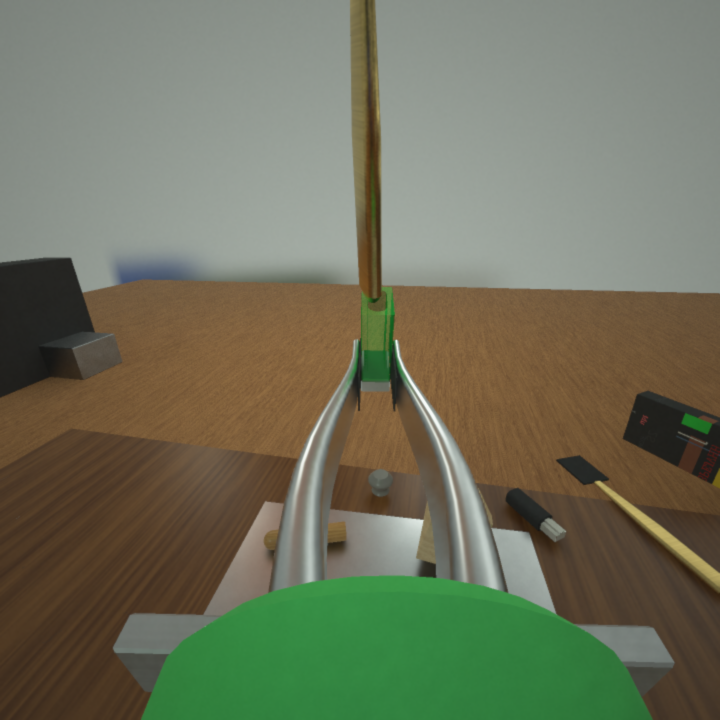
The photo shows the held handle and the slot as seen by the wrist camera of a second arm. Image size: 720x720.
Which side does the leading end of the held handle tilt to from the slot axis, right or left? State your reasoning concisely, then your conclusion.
Leading end at (370,297)
50 mm back along its center line: (366,166)
If it were straight, that would be at (372,166)
The difference has a component of 6.1 px left
At about 2.95 px/mm, that's 6.1 / 2.95 = 2.1 mm
Its tail end leans asin(2.1 / 50) = 2° that way, so its leading end points right
Answer: right
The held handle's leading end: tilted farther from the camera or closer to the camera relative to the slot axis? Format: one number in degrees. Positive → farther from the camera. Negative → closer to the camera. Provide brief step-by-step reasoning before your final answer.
If it were straight, the held handle would be seen about 61° from end-on
It's seen about 61° from end-on
Its tail end leans 61 - 61 = 0°
Answer: 0
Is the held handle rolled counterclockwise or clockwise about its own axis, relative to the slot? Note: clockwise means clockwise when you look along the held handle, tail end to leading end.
counterclockwise
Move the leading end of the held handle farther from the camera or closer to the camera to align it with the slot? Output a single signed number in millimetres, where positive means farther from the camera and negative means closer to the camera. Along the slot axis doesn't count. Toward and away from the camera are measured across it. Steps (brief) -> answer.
Leading end at (370,297), slot at (377,299)
Gap along the axis ≈ 1.4 mm
Pushed straight in, it lands at (370,300)
Its miss has a component of 0.5 px closer to the camera
Scale that way ≈ 1.16 px/mm
Offset = 0.5 / 1.16 = 0.4 mm
Answer: 0.4
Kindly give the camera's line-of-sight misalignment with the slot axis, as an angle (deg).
61°
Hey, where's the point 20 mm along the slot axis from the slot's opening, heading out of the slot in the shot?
(378,255)
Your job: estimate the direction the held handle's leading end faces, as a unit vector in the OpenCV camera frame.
[0.04, 0.77, 0.63]
